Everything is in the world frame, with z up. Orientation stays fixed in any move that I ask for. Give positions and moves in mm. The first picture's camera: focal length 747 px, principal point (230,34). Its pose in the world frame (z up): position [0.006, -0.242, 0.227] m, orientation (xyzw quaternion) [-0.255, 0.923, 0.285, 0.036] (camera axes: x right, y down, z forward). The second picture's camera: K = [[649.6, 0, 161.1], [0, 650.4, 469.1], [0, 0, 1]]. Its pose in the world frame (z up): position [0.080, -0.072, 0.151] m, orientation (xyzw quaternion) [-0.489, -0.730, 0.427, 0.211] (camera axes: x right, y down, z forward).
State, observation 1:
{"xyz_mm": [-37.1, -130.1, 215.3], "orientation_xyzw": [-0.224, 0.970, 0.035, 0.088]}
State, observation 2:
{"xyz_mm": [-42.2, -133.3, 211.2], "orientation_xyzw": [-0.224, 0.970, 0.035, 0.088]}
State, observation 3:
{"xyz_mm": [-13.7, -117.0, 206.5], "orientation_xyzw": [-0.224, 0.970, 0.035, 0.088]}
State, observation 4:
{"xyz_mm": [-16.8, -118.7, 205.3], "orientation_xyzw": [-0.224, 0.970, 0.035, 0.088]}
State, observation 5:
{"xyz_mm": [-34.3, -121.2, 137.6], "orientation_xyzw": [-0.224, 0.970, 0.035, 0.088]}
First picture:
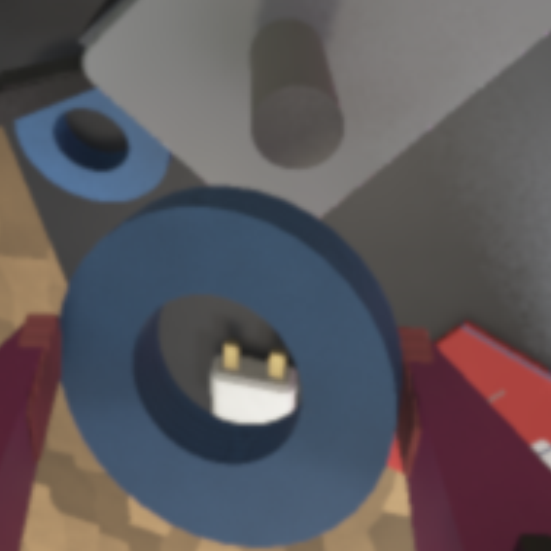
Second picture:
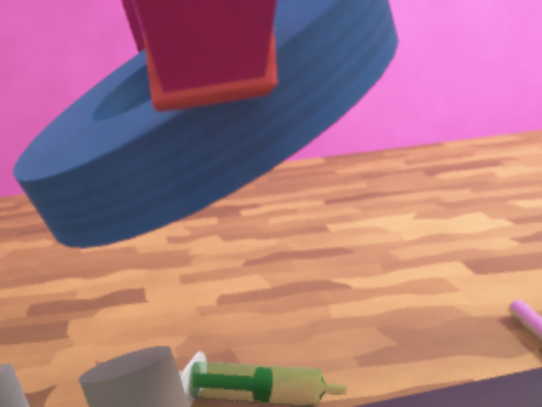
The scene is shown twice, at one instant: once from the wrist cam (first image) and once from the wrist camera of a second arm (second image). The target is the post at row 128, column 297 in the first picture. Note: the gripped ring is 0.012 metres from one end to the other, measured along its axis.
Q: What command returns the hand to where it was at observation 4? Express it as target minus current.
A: [17.5, 2.5, 67.7]

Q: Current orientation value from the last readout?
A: [-0.224, 0.970, 0.035, 0.088]
